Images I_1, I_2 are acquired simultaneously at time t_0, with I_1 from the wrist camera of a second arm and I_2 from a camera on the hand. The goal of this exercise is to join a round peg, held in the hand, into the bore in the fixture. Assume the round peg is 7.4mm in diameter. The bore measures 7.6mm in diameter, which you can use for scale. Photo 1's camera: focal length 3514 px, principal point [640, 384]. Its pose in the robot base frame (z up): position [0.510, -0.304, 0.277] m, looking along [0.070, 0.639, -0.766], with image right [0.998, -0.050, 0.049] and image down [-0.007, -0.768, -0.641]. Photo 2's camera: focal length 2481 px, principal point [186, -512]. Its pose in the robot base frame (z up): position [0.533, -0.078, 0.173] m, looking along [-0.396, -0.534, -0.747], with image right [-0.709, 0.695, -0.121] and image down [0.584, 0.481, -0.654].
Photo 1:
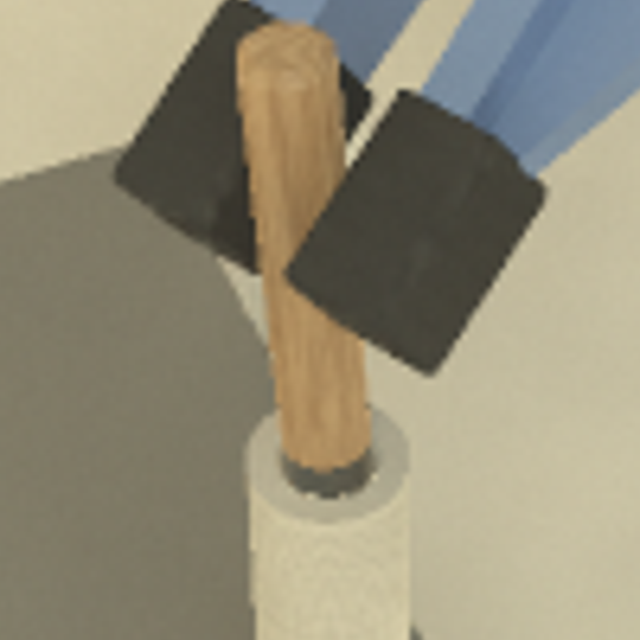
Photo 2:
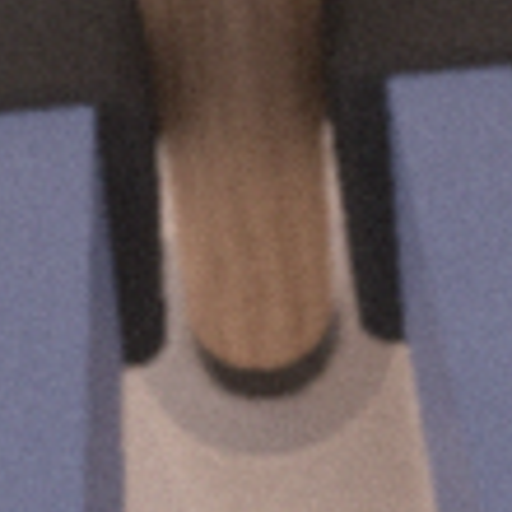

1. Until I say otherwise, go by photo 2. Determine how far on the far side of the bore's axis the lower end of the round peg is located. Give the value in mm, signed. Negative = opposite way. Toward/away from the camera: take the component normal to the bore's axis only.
0.1
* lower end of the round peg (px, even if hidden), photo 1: [327, 443]
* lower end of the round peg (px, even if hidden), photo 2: [260, 304]
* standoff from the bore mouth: 2.1 mm
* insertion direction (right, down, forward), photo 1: [-0.05, 0.64, 0.77]
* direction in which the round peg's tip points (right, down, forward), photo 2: [0.06, 0.67, 0.74]
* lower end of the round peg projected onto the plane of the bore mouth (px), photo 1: [327, 459]
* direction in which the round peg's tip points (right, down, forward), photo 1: [0.00, 0.67, 0.75]
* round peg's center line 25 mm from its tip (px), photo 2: [236, 58]
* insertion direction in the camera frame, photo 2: [0.12, 0.65, 0.75]
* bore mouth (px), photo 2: [264, 323]
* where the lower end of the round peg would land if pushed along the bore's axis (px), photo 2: [264, 321]
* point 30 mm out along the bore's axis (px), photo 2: [194, 35]
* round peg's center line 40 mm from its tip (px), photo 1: [289, 88]
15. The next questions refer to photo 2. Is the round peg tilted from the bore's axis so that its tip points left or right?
left
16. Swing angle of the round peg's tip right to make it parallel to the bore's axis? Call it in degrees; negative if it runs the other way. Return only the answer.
3
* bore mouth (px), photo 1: [328, 458]
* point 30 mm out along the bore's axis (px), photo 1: [321, 211]
